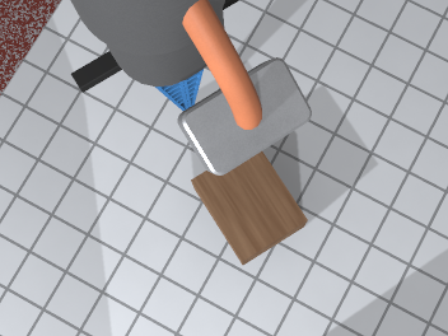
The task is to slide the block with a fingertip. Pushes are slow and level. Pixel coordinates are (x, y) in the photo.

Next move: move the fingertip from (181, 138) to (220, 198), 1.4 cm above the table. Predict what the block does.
It slides, and turns counterclockwise by about 10° (seen from above).
